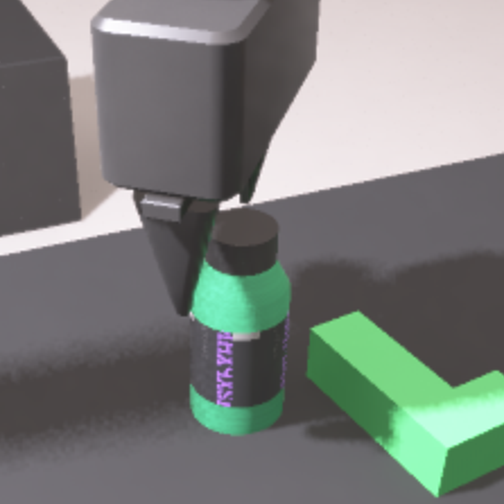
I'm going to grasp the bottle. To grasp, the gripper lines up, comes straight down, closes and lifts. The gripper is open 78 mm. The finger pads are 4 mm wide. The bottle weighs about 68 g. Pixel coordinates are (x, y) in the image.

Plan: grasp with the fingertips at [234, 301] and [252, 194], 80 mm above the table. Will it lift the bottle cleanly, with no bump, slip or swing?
Yes
